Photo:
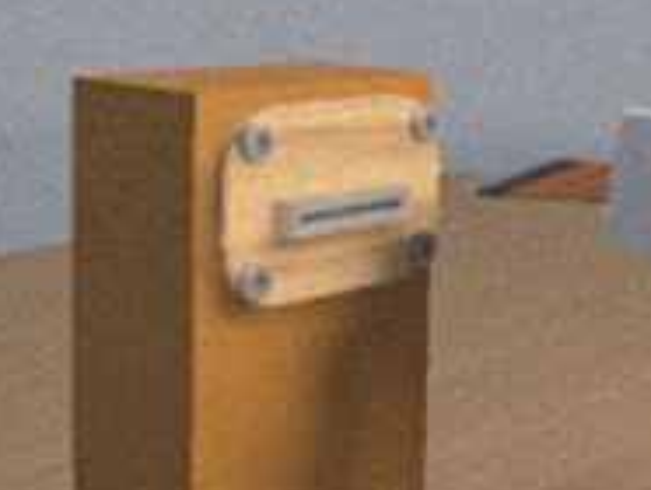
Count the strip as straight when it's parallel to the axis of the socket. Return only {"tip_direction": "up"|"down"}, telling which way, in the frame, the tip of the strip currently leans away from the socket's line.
{"tip_direction": "down"}

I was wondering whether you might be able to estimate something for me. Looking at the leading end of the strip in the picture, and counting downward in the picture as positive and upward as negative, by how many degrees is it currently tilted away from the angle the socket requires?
+5°

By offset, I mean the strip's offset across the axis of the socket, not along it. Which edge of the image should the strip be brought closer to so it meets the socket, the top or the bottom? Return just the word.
bottom

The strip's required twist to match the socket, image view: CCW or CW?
CW

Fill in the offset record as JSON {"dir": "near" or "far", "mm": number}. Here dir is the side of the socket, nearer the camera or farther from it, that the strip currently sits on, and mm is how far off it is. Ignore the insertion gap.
{"dir": "far", "mm": 22.9}

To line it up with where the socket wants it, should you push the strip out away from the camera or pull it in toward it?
Pull in
